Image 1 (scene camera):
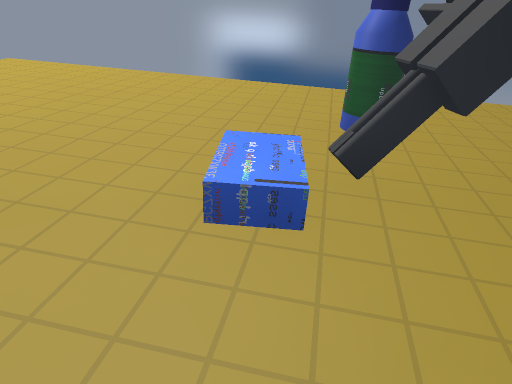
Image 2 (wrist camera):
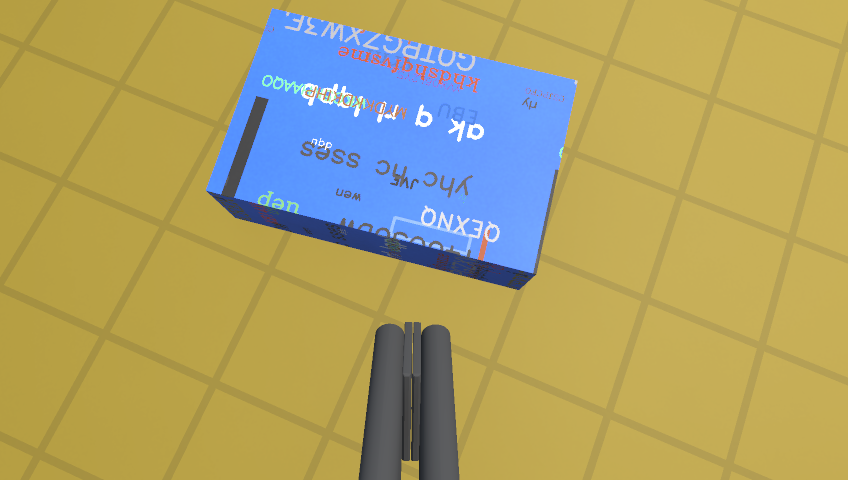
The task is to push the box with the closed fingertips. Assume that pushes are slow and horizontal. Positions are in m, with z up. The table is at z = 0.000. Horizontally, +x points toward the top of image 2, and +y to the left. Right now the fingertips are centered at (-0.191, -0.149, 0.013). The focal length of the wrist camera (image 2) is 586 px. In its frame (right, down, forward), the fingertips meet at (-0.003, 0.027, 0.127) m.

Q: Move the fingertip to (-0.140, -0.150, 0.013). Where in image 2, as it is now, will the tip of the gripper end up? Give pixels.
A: (417, 143)

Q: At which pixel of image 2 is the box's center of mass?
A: (398, 152)

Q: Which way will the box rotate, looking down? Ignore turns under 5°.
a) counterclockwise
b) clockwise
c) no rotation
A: a
